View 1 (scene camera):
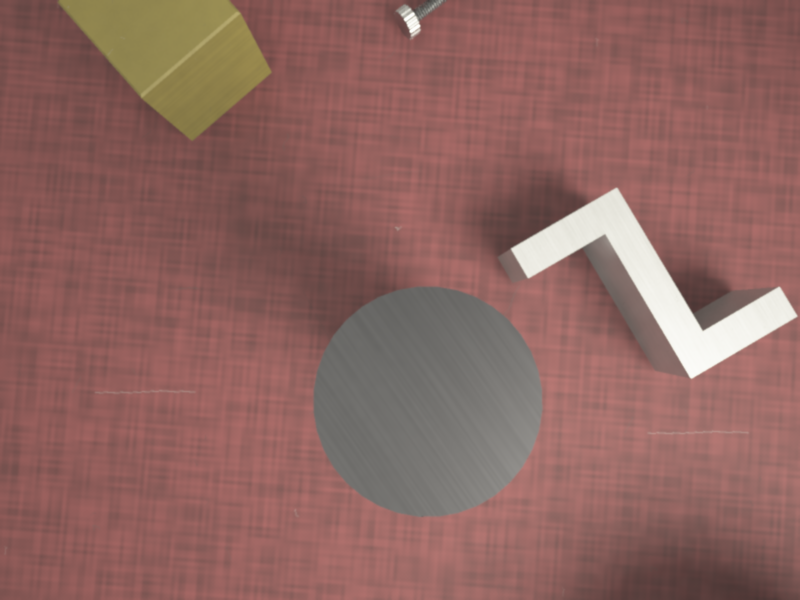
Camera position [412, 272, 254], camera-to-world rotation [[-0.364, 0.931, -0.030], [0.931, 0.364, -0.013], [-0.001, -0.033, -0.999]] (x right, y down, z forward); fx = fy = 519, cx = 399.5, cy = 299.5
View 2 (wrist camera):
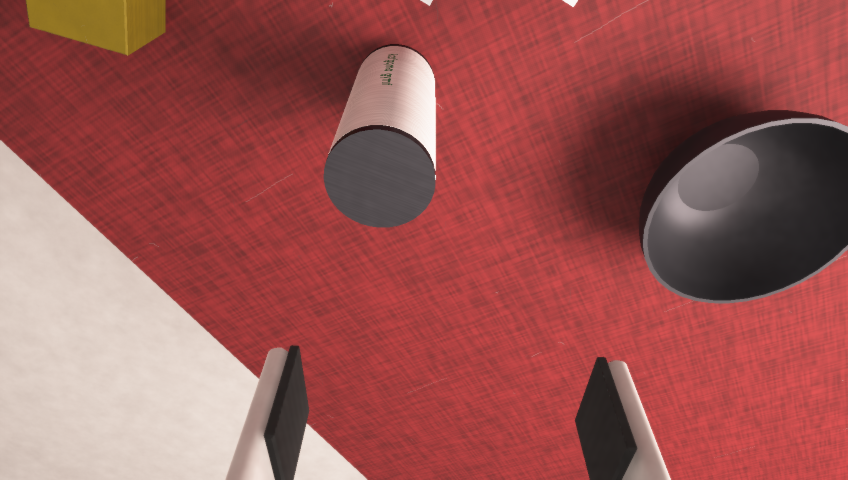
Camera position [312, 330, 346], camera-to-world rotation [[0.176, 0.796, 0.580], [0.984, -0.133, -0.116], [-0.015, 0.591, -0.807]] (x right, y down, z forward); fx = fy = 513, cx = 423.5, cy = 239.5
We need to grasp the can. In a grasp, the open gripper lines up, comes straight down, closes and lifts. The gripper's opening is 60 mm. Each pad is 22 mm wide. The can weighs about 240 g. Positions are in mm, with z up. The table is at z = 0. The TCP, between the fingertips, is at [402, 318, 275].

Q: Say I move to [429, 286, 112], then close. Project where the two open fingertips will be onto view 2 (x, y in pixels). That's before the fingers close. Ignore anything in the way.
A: [326, 160] and [444, 164]

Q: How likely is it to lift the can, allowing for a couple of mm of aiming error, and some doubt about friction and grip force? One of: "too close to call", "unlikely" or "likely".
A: likely

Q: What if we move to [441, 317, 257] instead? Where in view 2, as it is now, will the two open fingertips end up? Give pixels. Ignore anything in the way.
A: [358, 416] and [567, 423]

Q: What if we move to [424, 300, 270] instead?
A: [271, 426] and [509, 435]
